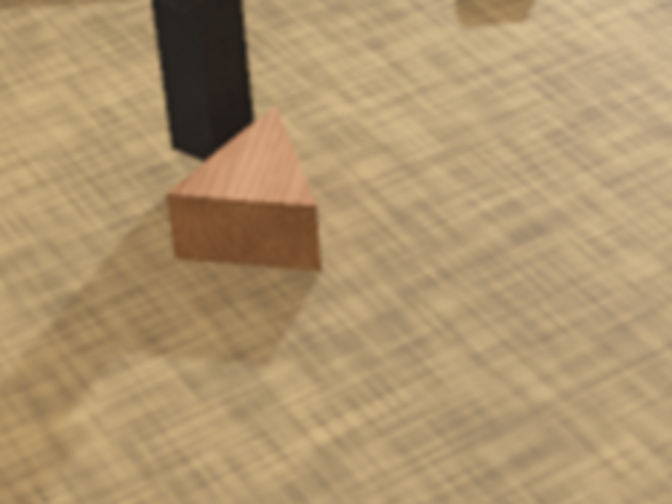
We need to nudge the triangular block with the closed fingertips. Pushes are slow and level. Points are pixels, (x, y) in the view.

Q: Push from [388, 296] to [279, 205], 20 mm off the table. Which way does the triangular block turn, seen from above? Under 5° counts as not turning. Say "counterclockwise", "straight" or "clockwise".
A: counterclockwise
